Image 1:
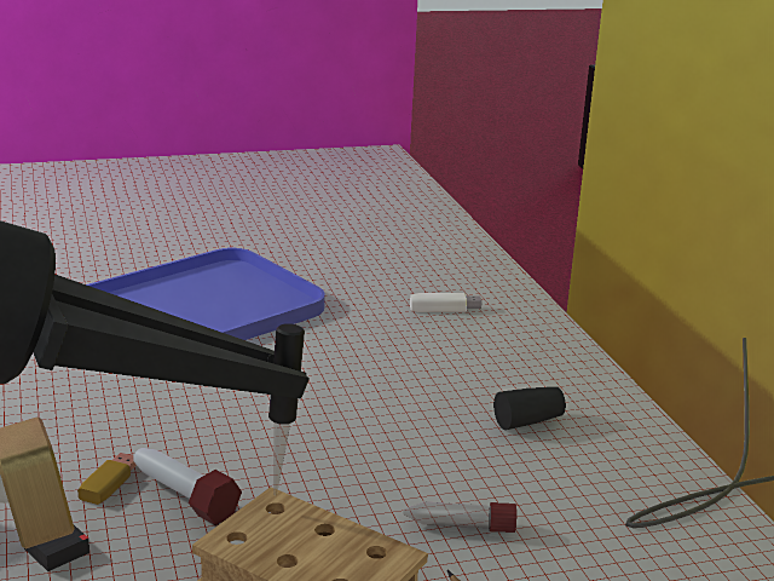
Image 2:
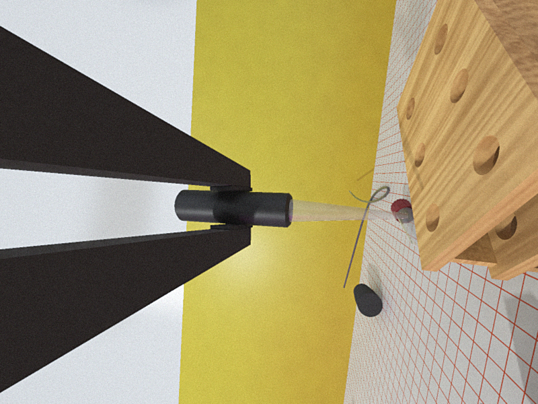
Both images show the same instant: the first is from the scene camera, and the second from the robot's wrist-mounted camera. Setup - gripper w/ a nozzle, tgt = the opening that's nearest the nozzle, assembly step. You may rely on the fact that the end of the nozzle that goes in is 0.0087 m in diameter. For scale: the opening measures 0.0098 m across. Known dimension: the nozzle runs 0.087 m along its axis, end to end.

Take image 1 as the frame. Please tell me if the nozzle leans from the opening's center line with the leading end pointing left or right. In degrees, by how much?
left, 4°
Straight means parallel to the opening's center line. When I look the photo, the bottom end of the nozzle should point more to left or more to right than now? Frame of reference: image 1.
right
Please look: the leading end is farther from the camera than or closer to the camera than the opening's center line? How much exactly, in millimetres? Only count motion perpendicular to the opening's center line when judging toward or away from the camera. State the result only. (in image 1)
farther, 0.2 mm
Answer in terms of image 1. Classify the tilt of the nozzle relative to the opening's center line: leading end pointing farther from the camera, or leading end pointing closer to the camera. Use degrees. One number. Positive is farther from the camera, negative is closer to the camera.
-5
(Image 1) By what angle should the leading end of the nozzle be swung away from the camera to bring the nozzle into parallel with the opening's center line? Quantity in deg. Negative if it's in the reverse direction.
5
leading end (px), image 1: (275, 494)
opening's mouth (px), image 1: (275, 508)
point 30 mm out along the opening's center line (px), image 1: (275, 456)
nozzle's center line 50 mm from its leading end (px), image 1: (283, 401)
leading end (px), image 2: (407, 216)
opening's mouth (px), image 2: (432, 217)
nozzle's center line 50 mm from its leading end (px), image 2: (267, 209)
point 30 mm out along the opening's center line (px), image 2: (342, 208)
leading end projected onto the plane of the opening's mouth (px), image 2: (432, 218)
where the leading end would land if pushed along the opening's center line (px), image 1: (275, 508)
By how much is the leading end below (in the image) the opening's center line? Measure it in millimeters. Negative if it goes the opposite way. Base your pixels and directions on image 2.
0.2
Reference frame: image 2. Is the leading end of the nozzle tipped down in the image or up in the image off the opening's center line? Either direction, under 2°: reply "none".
up
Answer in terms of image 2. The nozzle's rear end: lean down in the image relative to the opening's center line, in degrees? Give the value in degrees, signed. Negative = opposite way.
3
